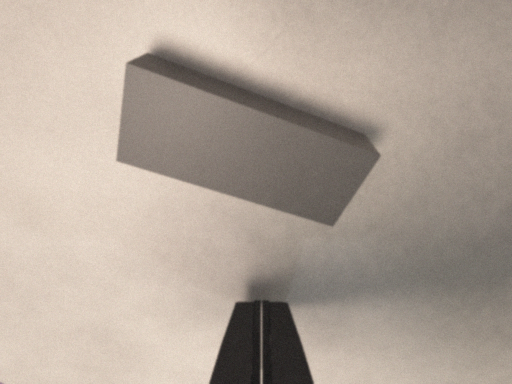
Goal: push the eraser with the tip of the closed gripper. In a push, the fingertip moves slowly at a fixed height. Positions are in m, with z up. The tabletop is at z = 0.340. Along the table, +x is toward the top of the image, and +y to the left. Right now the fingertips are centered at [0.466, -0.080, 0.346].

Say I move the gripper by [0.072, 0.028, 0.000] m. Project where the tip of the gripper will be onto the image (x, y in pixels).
[129, 95]

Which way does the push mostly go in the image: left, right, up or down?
up

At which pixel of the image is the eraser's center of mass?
[247, 146]

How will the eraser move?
It slides, and turns clockwise by about 35° (seen from above).

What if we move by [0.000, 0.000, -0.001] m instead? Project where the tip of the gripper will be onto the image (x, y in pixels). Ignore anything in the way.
[261, 308]
